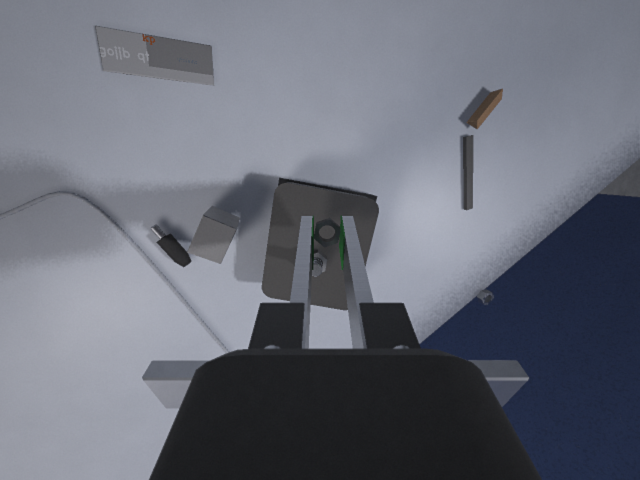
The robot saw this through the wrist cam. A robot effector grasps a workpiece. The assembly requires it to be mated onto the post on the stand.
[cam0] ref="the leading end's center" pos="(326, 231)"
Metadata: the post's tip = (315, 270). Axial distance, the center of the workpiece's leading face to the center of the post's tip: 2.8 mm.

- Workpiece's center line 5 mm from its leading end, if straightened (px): (327, 232)
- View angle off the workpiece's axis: 12 degrees
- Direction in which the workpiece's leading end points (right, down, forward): [0.01, -0.24, 0.97]
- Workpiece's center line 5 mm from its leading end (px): (327, 232)
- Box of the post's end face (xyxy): [308, 263, 322, 276]

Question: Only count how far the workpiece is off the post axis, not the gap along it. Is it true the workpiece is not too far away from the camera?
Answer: Yes

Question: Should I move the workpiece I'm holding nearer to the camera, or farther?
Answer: I should move it farther.
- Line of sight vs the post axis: 22 degrees
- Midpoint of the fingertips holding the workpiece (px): (326, 231)
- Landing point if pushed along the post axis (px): (326, 230)
